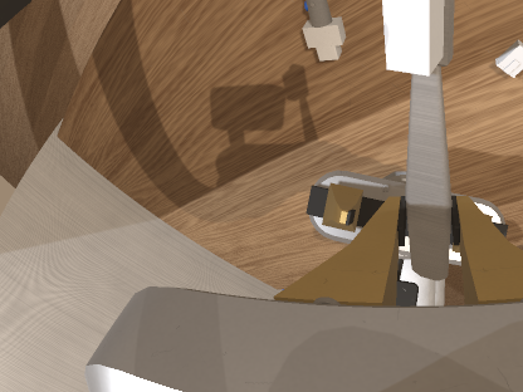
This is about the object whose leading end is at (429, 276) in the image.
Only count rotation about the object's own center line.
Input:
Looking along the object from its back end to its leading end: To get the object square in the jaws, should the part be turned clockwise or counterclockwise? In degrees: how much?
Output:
counterclockwise, 20°
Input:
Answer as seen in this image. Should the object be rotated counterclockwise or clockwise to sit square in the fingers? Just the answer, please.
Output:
counterclockwise
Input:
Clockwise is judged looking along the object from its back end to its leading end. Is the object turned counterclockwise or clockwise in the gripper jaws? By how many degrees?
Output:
clockwise, 20°
